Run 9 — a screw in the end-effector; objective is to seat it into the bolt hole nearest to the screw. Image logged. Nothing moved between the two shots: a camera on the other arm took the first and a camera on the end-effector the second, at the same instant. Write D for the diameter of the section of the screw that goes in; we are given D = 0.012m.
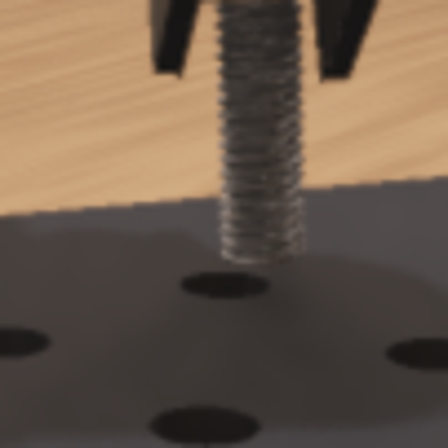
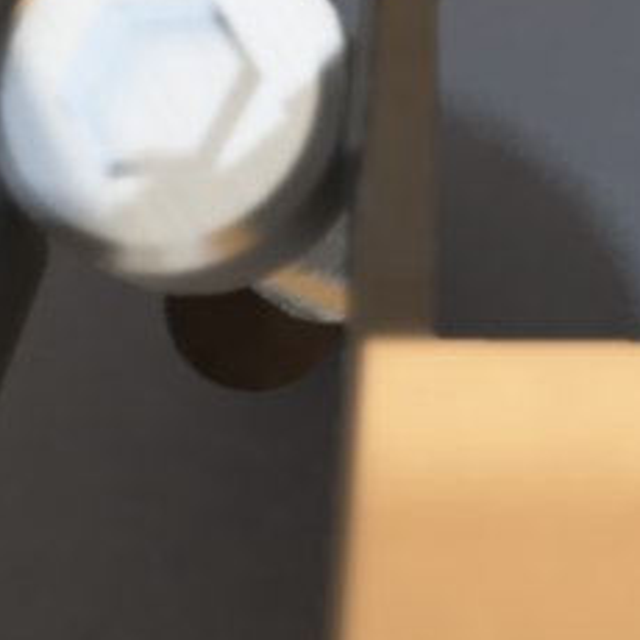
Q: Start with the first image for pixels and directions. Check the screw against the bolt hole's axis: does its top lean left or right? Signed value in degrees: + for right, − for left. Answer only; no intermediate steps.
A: -5
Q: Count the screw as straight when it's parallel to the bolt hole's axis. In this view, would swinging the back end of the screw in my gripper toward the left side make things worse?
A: Yes
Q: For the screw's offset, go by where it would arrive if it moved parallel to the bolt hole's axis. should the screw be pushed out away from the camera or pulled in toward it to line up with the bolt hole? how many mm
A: pulled in toward the camera, 4.9 mm
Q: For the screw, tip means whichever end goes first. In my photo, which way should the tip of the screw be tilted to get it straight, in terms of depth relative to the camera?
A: Toward the camera
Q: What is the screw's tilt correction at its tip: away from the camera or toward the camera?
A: The tip needs 2° toward the camera.
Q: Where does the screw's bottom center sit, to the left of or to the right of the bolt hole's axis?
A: right
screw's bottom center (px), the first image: [263, 253]
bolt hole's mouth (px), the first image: [225, 284]
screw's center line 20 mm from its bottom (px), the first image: [260, 107]
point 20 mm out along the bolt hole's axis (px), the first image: [234, 136]
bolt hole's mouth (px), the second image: [255, 300]
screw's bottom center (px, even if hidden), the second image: [335, 240]
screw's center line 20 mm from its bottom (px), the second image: [268, 181]
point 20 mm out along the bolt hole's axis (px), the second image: [208, 244]
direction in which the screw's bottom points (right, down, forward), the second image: [0.13, 0.20, 0.97]
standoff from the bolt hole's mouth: 3.1 mm
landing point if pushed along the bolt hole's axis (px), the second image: [340, 248]
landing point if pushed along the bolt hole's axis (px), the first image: [261, 275]
